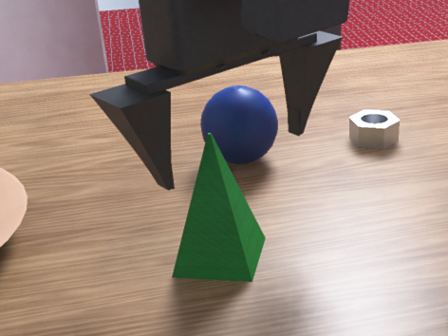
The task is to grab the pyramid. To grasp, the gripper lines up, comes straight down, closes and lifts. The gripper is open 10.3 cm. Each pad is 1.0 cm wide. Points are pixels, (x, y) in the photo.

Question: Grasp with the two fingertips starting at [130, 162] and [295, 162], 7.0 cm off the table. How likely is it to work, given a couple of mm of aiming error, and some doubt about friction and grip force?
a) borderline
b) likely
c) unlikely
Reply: b
